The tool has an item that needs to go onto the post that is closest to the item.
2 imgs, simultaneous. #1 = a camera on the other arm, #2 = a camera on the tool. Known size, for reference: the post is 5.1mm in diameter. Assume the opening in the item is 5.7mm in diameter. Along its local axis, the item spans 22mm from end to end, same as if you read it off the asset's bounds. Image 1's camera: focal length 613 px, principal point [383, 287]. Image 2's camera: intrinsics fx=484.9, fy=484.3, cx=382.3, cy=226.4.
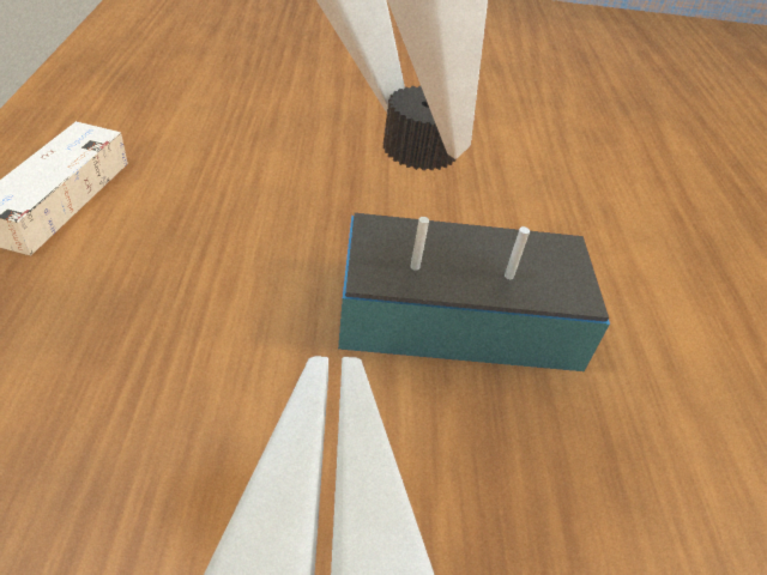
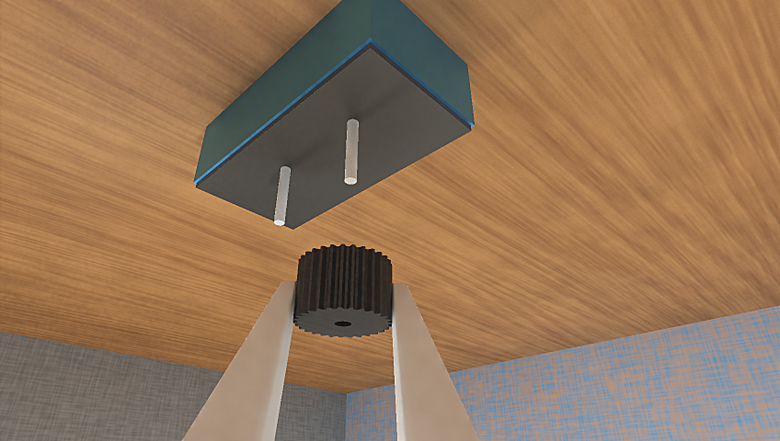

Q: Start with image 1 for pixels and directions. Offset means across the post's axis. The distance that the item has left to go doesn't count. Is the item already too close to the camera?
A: Yes
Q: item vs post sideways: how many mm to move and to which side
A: 7.6 mm, right
